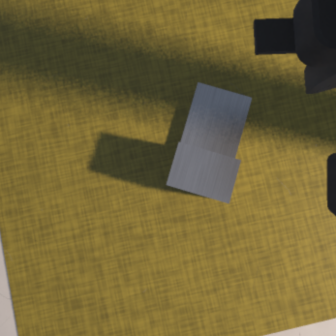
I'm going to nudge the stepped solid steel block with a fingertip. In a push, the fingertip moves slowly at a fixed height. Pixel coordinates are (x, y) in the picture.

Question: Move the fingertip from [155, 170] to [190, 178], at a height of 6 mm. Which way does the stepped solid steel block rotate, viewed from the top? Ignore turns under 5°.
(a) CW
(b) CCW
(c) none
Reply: b
